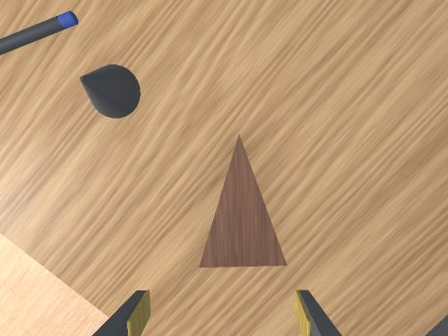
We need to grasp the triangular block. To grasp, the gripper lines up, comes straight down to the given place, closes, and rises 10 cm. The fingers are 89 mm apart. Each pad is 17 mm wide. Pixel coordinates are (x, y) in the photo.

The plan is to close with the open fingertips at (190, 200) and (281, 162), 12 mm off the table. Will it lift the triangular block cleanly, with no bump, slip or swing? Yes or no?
Yes
